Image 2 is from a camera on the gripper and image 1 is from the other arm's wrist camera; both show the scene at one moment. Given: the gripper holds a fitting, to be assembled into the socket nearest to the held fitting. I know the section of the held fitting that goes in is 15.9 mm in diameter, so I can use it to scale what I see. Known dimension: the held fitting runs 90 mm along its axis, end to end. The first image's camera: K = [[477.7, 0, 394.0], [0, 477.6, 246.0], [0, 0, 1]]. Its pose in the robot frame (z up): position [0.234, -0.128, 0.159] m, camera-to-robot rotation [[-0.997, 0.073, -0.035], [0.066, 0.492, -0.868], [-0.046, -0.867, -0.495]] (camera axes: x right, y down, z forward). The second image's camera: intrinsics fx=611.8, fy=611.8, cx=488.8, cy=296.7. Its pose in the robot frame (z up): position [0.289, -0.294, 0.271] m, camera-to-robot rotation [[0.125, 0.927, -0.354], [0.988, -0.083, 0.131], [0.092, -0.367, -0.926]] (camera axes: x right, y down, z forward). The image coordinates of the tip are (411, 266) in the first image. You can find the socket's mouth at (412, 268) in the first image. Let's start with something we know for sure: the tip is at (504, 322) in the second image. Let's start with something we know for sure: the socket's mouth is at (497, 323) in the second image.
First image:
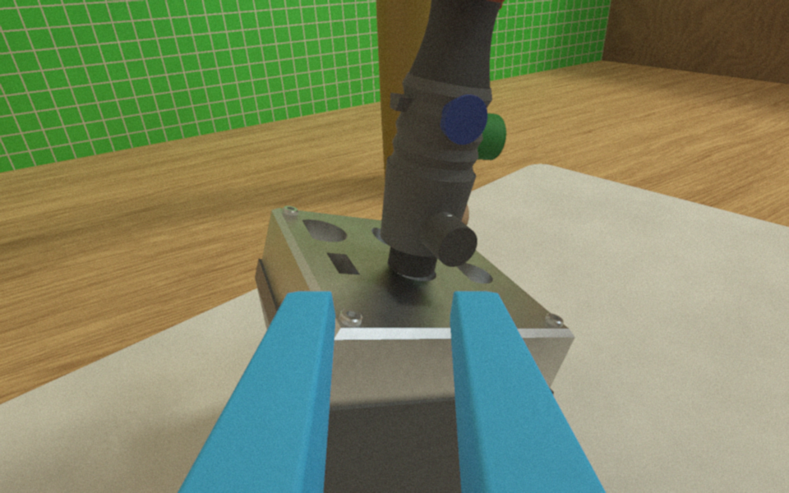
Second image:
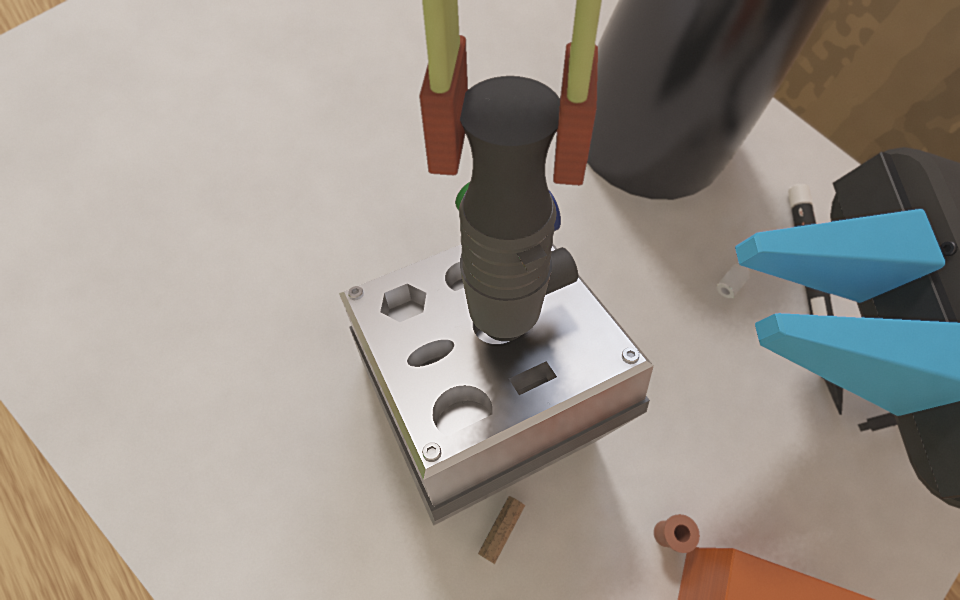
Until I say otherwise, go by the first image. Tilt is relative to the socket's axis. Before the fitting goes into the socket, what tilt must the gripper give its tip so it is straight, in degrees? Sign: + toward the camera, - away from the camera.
+4.2°

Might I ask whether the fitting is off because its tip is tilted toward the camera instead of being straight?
No

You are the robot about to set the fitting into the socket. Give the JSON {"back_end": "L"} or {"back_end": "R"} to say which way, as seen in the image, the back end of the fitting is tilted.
{"back_end": "L"}

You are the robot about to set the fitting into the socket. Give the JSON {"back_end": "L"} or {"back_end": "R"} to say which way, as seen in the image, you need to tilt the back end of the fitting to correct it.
{"back_end": "R"}

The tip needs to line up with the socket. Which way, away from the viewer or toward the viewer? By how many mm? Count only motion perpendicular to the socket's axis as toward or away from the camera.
Away, 2.5 mm

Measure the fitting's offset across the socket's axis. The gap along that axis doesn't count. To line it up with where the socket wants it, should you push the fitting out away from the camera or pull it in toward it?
Push out
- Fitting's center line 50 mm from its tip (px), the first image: (442, 113)
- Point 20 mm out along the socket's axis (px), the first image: (429, 213)
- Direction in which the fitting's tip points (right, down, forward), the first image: [-0.17, 0.89, 0.42]
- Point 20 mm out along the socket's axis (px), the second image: (493, 285)
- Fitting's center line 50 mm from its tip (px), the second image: (507, 227)
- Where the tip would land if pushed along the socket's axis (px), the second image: (504, 324)
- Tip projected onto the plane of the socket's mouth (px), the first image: (409, 270)

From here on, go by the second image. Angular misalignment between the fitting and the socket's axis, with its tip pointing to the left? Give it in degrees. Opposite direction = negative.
3.2

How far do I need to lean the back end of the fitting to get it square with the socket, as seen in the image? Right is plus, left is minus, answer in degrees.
-3.2°
